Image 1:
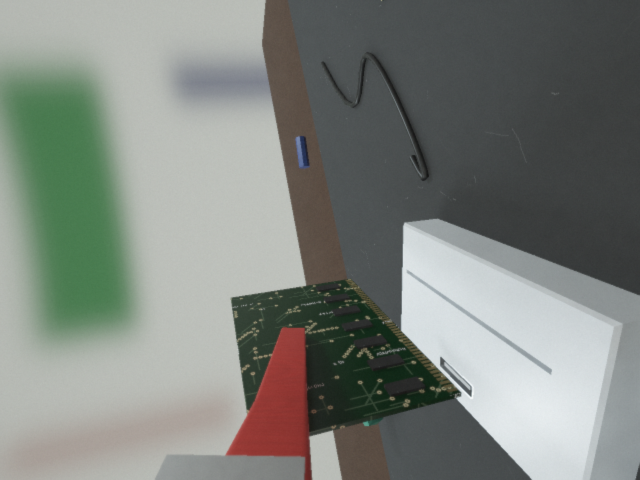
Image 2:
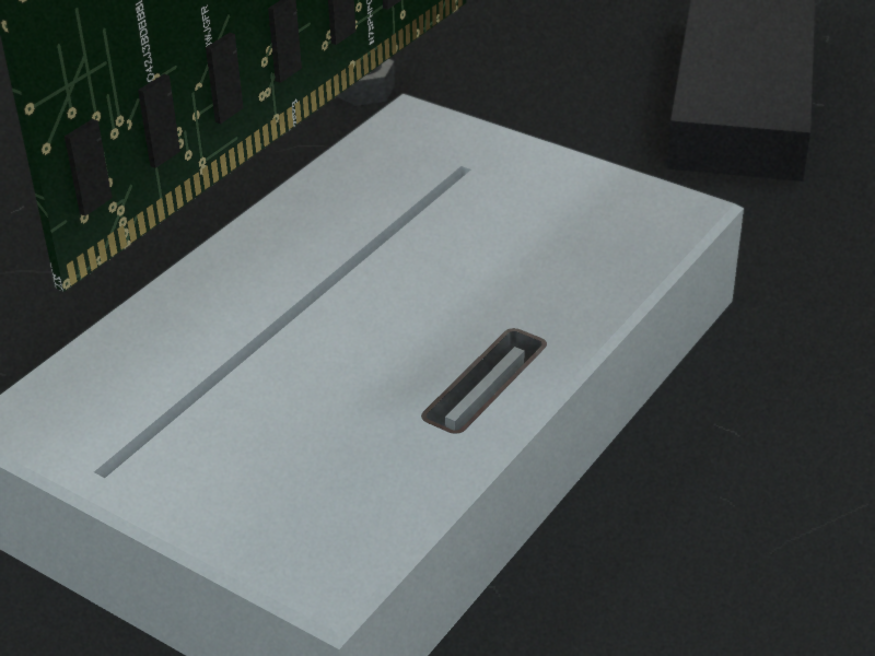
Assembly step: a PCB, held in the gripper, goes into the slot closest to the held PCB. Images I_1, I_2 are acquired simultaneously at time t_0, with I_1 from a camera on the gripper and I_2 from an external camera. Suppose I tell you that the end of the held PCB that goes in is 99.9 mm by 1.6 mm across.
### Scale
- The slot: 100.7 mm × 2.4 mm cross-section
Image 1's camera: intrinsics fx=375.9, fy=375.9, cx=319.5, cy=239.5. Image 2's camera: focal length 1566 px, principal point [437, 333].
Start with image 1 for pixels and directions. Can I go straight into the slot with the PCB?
Yes. It's lined up and straight, so slide it straight in.
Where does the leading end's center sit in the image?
[391, 321]
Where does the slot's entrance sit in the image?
[459, 308]
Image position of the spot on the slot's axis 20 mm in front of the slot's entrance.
[421, 315]
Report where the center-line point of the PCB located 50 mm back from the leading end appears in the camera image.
[279, 342]
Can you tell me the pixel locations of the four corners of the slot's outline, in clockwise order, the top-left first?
[408, 270], [547, 366], [546, 372], [408, 273]
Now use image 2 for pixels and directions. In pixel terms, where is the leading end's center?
[287, 128]
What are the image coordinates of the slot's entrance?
[304, 303]
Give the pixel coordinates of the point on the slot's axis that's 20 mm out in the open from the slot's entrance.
[295, 206]
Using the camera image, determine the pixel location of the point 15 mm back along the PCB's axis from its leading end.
[279, 43]
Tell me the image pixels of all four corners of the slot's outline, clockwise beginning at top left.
[102, 464], [455, 170], [465, 174], [113, 470]
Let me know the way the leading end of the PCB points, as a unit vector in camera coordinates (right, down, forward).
[0.02, 0.78, 0.63]
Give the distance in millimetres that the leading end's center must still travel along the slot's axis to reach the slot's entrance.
34.9 mm
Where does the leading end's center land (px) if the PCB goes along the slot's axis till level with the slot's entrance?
[303, 303]
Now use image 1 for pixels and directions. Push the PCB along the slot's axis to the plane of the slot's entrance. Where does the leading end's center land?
[459, 308]
